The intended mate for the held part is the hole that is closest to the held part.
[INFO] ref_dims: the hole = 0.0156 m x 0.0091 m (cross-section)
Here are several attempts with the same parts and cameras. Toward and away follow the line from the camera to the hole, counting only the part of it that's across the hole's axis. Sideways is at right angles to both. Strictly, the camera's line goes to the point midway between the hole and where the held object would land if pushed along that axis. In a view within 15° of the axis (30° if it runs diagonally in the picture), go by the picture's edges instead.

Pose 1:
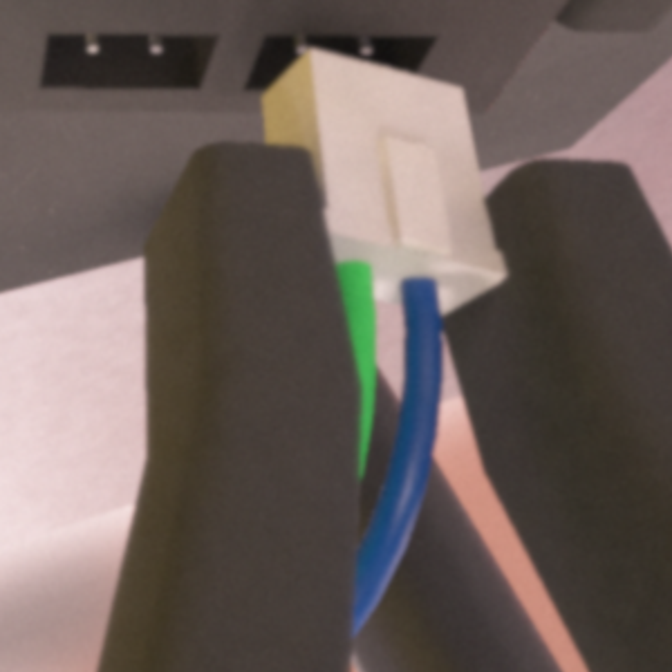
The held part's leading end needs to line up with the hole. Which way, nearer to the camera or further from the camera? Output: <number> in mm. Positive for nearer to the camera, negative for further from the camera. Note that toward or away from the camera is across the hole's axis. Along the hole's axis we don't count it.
1

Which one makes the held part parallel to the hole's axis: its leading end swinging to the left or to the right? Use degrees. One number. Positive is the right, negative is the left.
-5

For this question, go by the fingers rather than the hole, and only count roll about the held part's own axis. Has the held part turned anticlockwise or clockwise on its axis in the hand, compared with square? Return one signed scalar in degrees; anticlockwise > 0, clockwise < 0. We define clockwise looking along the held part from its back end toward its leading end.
-11

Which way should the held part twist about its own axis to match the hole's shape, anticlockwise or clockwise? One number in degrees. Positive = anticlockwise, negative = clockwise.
16
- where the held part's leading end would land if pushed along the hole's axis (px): (353, 66)

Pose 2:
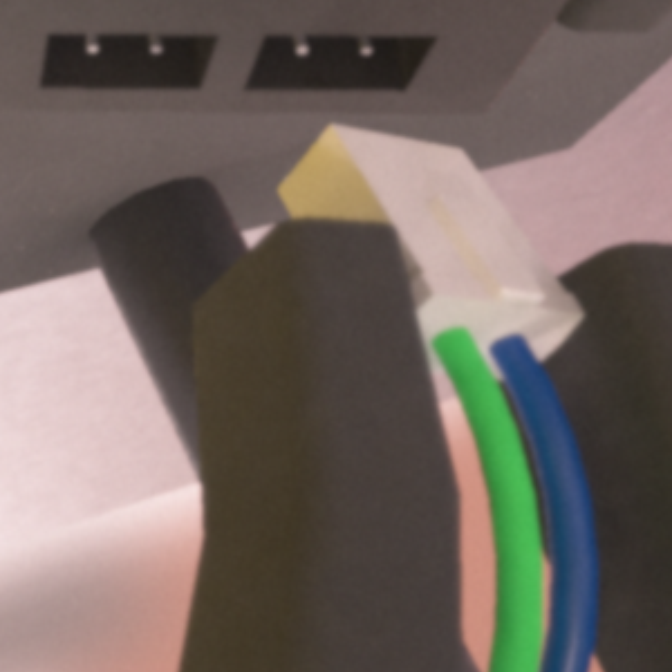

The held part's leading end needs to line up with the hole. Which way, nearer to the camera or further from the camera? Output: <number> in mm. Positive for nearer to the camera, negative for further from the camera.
3

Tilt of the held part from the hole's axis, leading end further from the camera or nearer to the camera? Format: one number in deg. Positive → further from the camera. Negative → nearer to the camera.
7

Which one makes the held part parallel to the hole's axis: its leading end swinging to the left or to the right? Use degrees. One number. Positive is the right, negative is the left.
15

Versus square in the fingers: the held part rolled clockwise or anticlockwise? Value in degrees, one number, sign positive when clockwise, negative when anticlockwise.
13

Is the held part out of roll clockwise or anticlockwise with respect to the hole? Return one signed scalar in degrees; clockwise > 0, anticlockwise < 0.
24
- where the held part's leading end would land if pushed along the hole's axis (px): (345, 78)

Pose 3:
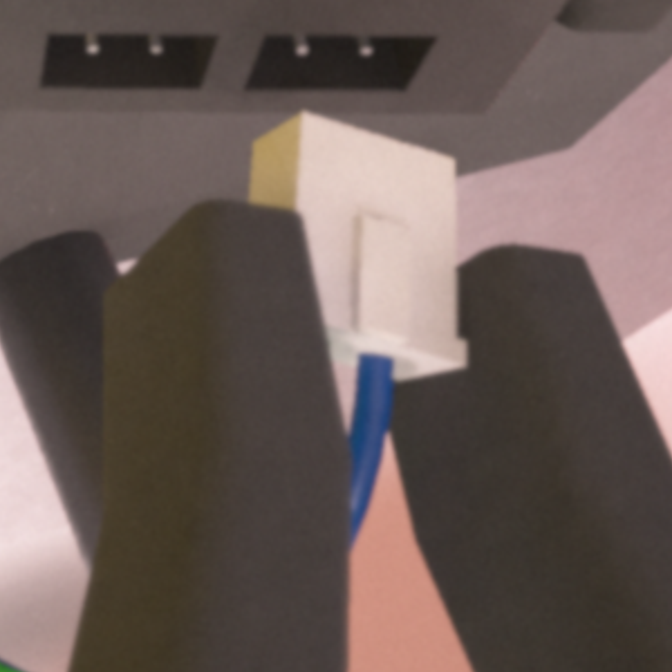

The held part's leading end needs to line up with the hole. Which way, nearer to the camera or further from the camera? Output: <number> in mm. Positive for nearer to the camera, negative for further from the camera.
3

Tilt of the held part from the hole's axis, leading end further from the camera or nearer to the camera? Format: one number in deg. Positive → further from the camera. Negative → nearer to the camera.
-4

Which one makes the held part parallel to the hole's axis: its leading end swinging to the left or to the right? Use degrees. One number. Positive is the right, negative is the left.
-14

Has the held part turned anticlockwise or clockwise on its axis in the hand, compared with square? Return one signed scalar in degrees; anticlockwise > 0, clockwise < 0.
1

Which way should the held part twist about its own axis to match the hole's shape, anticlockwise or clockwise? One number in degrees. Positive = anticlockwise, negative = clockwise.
16
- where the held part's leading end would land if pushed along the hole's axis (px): (335, 81)

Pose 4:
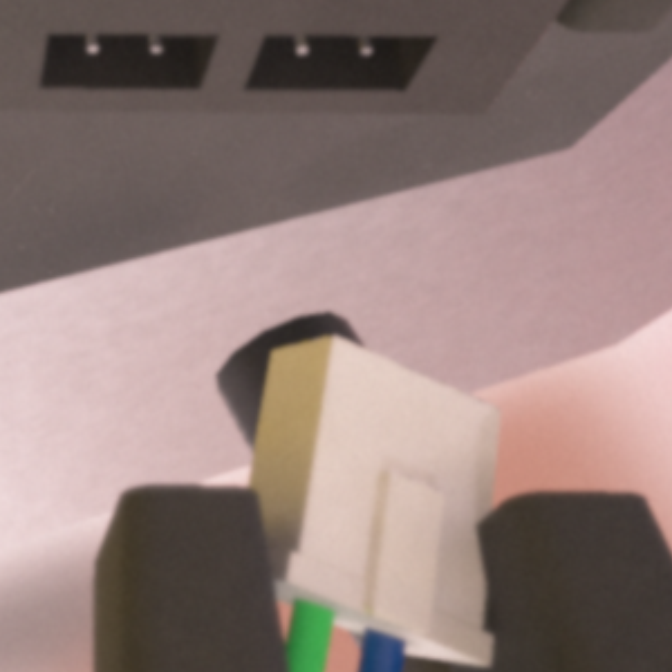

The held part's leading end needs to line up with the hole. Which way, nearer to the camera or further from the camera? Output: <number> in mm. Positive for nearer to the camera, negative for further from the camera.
2

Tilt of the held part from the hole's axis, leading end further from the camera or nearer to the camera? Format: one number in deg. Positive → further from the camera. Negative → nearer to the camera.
0

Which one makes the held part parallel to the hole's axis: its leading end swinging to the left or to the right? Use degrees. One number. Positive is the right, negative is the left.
-19

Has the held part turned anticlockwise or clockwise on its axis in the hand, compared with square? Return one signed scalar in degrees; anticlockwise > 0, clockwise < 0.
-18

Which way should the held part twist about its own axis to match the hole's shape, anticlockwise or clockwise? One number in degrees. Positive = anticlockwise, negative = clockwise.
19
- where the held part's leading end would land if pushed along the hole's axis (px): (312, 79)

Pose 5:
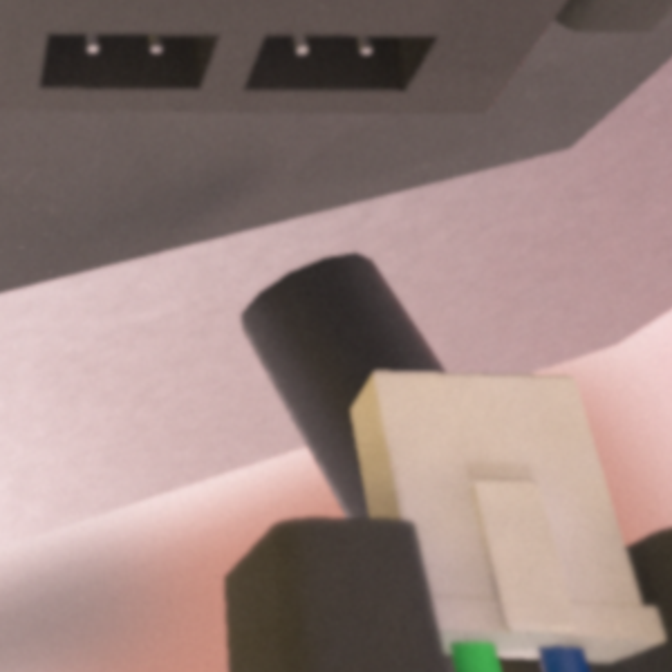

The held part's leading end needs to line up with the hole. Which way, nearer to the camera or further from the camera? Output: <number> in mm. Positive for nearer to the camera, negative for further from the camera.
6

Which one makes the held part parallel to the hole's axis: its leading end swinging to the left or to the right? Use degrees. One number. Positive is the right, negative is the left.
-2

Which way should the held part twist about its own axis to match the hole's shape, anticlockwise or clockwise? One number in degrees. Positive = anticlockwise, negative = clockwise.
-5
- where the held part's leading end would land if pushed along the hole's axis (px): (374, 88)

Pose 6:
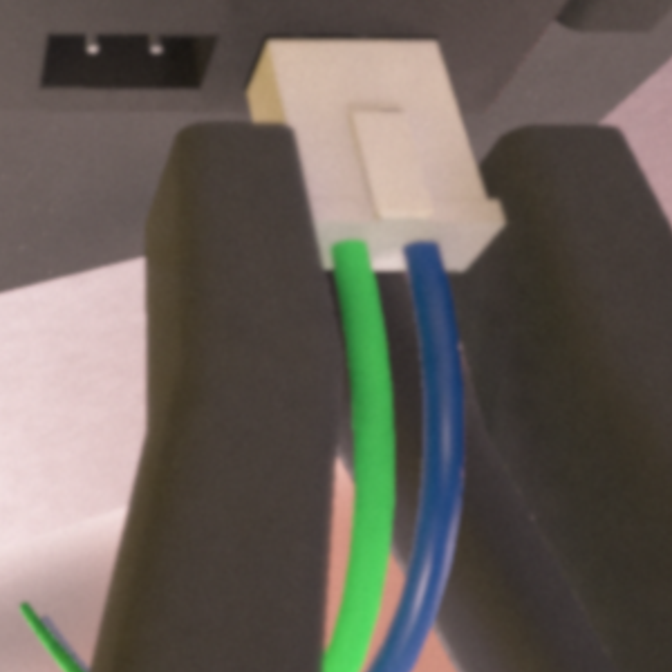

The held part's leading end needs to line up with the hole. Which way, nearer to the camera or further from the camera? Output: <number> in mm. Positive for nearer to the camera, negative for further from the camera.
0

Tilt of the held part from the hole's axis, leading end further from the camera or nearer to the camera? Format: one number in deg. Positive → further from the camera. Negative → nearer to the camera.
0

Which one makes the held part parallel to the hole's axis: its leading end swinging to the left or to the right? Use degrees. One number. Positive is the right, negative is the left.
0

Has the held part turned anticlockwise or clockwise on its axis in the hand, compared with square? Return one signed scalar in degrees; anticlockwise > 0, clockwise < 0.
0

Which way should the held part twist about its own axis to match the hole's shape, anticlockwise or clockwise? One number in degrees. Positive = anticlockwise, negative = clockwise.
0
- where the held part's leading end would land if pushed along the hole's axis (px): (337, 63)
